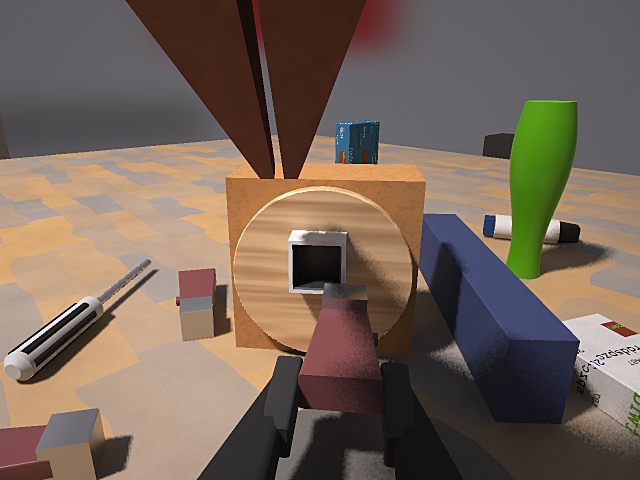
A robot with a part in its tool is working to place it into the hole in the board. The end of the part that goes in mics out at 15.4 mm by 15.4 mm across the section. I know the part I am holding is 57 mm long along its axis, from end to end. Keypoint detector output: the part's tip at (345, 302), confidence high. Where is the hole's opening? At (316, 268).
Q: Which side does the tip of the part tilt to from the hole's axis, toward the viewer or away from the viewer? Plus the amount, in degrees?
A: away, 3 deg

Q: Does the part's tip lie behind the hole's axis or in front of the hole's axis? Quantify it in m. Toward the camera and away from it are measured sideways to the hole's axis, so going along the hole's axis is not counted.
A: behind, 0.0097 m

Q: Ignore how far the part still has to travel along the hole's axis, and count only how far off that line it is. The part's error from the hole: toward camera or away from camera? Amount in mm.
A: Away from camera, 9.7 mm.

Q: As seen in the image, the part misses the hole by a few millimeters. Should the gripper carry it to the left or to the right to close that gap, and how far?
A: To the left, 12.5 mm

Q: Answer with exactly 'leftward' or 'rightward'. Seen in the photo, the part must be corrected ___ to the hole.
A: leftward

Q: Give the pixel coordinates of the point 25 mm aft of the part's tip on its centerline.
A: (343, 333)

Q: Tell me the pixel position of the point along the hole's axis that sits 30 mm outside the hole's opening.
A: (308, 304)

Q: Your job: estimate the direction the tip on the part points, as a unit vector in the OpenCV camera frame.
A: [0.11, -0.28, 0.96]

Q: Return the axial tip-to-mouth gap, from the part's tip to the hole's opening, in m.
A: 0.0058 m

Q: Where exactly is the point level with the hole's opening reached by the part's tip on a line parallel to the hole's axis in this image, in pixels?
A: (345, 295)
